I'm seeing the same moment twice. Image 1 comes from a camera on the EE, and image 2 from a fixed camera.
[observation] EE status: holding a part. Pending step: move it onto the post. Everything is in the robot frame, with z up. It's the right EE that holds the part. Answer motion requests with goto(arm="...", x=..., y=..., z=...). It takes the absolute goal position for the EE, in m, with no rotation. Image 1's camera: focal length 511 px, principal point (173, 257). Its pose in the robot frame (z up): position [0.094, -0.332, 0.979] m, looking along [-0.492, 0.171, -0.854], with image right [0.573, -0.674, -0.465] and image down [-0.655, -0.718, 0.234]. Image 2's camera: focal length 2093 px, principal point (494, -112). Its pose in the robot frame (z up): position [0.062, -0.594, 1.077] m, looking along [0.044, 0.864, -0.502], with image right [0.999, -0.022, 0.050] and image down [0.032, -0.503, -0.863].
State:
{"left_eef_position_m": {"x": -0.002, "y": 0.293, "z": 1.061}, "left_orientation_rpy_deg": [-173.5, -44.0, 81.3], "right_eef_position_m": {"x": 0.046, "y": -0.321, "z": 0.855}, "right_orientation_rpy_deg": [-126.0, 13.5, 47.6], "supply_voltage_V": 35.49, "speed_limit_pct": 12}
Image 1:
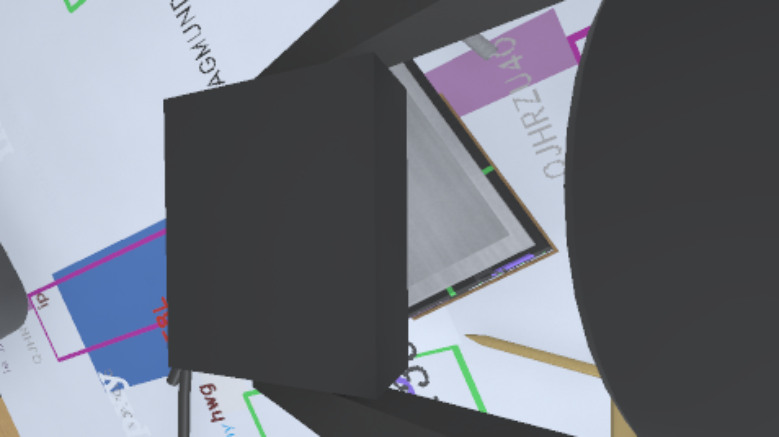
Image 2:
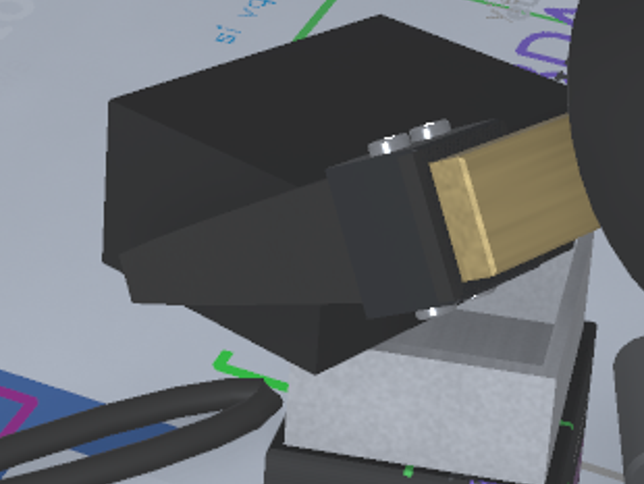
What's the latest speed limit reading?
12%

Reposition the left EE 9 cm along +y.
goto(arm="left", x=-0.002, y=0.383, z=1.061)

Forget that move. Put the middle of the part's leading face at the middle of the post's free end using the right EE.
goto(arm="right", x=0.064, y=-0.323, z=0.853)
